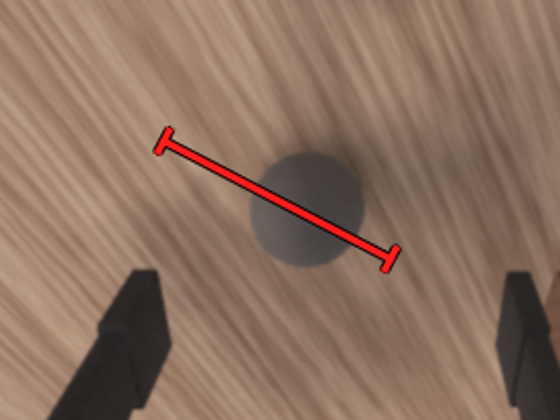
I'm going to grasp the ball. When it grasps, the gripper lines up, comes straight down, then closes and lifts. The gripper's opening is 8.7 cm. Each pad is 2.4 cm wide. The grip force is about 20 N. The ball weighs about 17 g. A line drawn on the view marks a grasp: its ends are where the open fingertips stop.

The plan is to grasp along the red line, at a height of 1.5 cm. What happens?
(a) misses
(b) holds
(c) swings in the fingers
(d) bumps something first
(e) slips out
b
